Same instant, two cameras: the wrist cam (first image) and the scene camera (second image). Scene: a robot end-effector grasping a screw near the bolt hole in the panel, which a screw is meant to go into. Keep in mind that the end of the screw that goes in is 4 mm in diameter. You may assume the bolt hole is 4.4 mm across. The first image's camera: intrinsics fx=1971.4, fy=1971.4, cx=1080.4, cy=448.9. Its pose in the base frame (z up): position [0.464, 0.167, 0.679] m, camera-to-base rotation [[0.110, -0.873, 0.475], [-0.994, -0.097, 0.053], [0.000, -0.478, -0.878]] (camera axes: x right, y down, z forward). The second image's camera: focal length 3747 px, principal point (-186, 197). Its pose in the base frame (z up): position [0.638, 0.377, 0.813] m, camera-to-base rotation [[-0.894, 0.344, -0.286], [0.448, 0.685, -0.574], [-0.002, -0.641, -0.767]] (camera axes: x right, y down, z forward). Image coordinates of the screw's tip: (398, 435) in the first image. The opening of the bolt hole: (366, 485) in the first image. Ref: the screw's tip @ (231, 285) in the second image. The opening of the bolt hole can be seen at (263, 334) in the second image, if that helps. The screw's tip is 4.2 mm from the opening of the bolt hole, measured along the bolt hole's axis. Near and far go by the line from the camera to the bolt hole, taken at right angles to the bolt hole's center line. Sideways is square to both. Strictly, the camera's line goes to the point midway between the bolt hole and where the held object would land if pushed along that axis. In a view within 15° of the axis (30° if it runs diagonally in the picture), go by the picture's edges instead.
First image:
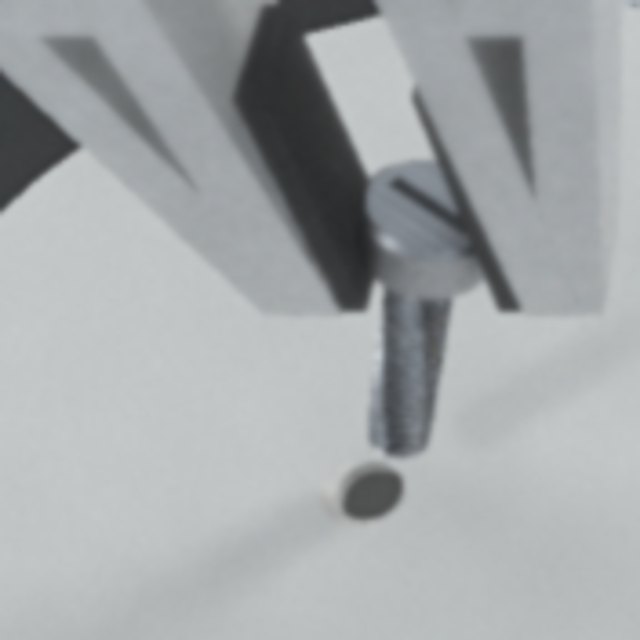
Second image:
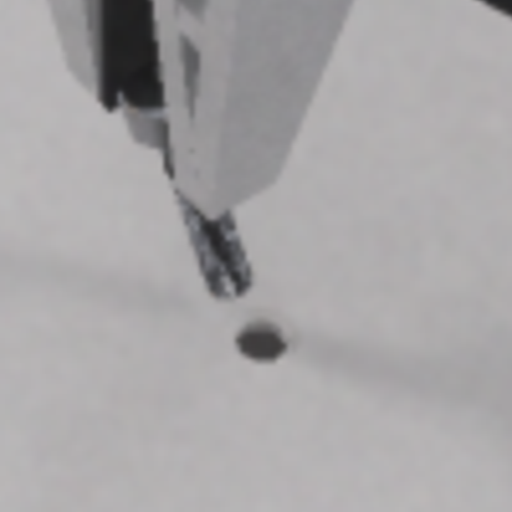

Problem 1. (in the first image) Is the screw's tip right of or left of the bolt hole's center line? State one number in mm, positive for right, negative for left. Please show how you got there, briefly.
Tip at (398, 435), bolt hole at (366, 485)
Gap along the axis ≈ 4.2 mm
Pushed straight in, it lands at (418, 466)
Its miss has a component of 53.6 px right
Scale that way ≈ 15.87 px/mm
Offset = 53.6 / 15.87 = 3.4 mm
Answer: 3.4
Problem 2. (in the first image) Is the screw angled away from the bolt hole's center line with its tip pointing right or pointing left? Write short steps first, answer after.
Tip at (398, 435)
20 mm back along its center line: (427, 229)
If it were straight, that would be at (288, 260)
The difference has a component of 134.1 px right
At about 18.47 px/mm, that's 134.1 / 18.47 = 7.3 mm
Its rear end leans asin(7.3 / 20) = 21° that way, so its tip points left
Answer: left
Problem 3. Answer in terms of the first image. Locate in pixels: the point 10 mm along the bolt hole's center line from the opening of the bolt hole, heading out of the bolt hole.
(314, 409)
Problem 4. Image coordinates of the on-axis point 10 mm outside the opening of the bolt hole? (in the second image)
(274, 259)
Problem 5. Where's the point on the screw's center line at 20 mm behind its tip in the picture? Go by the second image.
(169, 102)
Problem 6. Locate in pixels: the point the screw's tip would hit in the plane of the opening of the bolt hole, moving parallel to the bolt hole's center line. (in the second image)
(227, 316)
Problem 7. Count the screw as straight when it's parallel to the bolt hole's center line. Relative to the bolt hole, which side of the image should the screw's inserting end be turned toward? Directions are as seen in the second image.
Left
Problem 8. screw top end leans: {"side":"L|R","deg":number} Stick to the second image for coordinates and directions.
{"side":"L","deg":20}
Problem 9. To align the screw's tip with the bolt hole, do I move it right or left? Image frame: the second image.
right
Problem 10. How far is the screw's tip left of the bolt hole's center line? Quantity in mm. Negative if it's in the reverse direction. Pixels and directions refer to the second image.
3.2
